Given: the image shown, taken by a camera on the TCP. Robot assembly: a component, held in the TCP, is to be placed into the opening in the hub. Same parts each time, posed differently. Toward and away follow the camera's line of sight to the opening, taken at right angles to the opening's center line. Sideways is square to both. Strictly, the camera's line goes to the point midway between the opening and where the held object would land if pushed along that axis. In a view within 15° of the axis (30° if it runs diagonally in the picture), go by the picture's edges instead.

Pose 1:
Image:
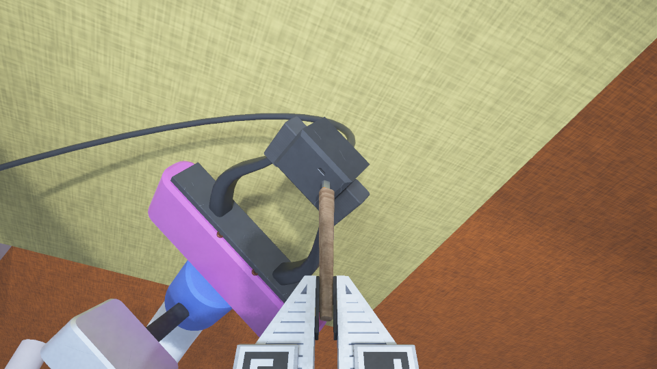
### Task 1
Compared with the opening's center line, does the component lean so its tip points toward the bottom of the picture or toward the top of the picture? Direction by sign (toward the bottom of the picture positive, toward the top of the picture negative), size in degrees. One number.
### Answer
-33

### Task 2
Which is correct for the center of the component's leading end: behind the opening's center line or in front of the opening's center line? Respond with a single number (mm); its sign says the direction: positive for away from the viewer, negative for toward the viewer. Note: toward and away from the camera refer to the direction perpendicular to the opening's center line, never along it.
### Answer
0

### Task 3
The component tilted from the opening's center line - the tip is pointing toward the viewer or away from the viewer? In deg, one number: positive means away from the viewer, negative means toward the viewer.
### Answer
1

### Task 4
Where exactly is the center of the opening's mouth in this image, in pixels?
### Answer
(321, 171)

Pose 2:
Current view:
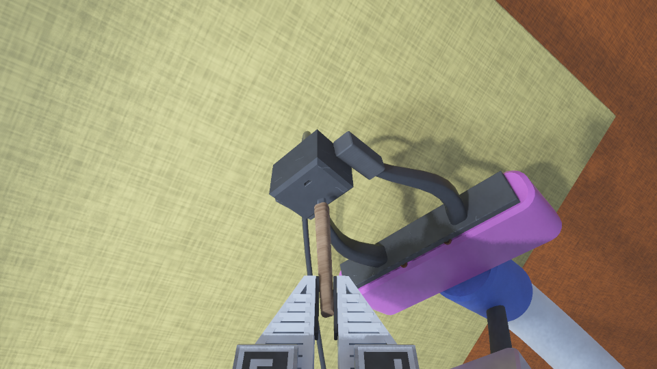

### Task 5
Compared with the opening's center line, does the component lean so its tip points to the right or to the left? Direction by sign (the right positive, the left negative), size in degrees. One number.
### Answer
-1

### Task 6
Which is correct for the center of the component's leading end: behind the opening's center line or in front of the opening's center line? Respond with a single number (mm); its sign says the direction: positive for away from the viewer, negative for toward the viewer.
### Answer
4

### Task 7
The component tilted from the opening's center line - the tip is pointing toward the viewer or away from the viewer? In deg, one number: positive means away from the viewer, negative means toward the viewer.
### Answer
7

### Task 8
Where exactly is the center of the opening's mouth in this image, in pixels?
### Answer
(307, 182)

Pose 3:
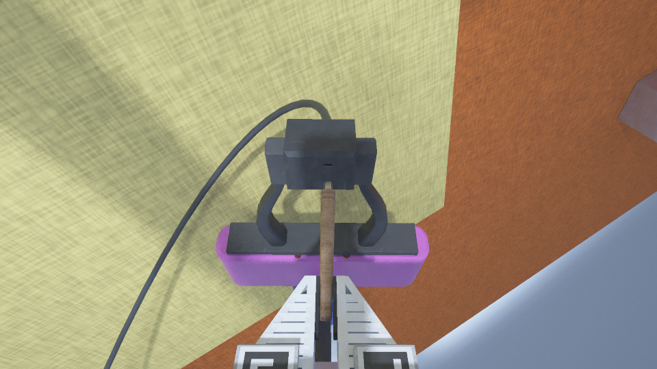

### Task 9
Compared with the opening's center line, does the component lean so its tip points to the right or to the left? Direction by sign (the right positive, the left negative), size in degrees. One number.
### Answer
1

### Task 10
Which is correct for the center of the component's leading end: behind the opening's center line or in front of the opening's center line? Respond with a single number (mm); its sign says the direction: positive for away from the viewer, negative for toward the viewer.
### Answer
4

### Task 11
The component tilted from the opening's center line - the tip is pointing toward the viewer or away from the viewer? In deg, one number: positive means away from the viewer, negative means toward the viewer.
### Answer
0

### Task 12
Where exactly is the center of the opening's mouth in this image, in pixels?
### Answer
(327, 165)

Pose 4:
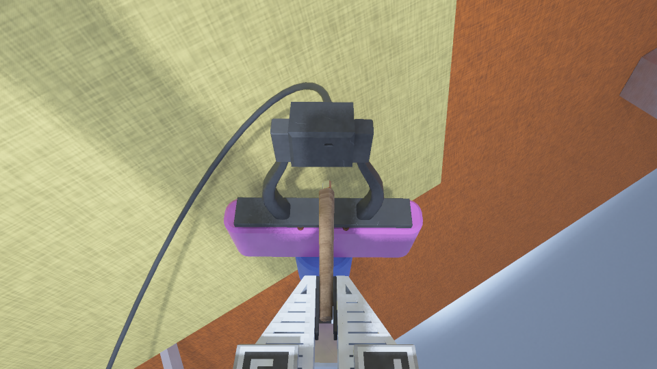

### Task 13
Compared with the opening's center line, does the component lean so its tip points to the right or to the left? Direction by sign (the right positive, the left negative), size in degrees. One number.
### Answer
0

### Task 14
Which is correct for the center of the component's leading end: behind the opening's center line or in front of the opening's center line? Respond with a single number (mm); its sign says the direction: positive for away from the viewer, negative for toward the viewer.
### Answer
-3

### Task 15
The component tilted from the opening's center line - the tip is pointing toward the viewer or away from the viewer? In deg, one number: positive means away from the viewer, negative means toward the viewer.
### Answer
3

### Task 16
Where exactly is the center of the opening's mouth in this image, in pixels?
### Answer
(328, 144)

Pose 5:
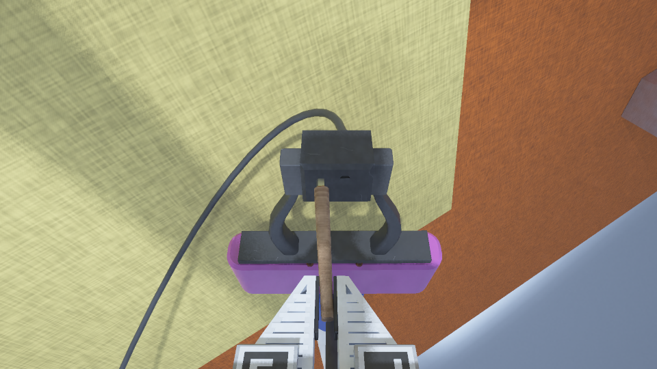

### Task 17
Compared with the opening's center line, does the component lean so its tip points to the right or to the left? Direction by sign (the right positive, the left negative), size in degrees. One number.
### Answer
-3

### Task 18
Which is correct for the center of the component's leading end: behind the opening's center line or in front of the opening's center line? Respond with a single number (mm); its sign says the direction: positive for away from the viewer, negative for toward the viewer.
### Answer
-1

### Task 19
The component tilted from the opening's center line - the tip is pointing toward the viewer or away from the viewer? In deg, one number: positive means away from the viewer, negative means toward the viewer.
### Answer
-2

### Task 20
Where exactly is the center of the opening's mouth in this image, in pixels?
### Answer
(345, 177)

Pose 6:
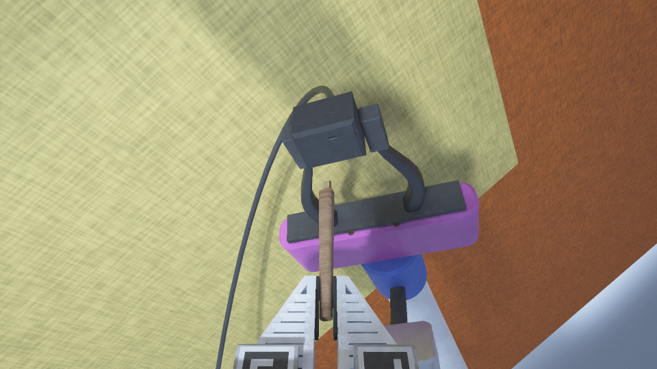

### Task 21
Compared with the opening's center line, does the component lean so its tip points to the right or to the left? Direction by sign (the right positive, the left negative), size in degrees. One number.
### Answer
0

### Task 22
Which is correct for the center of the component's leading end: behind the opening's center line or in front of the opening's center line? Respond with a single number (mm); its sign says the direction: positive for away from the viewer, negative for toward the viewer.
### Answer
1

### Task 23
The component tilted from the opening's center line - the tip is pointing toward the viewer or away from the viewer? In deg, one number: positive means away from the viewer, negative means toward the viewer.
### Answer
0

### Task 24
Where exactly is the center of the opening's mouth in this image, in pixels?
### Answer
(332, 137)

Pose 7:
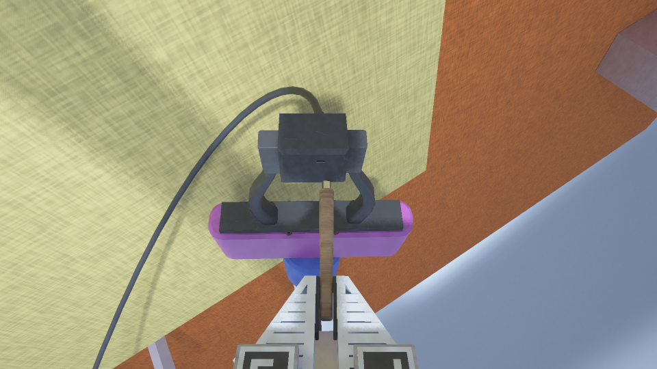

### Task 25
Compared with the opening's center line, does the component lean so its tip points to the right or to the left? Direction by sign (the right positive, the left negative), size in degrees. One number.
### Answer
2

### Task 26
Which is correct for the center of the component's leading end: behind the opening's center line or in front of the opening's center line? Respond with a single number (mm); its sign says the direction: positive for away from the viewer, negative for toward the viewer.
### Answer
-1

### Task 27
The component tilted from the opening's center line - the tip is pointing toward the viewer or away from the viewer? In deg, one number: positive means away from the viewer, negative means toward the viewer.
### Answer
7

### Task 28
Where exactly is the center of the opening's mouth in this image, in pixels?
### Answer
(320, 161)

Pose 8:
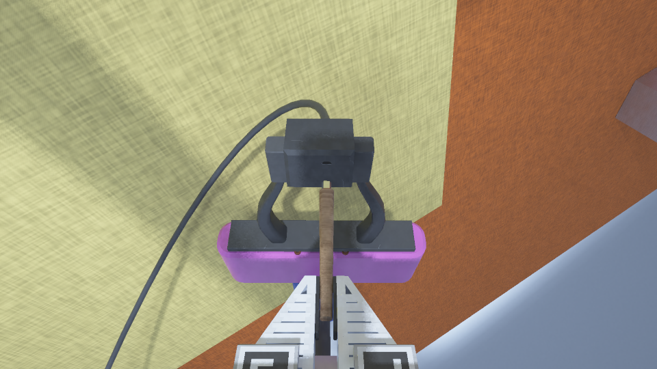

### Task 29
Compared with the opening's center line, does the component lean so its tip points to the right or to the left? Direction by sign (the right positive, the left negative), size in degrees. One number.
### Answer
0

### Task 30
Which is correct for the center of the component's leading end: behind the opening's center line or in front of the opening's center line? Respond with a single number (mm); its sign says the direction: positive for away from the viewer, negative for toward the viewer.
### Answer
0

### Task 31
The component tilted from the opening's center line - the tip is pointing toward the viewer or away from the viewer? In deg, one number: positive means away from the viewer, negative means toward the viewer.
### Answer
0

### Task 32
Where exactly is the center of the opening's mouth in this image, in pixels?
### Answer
(326, 163)
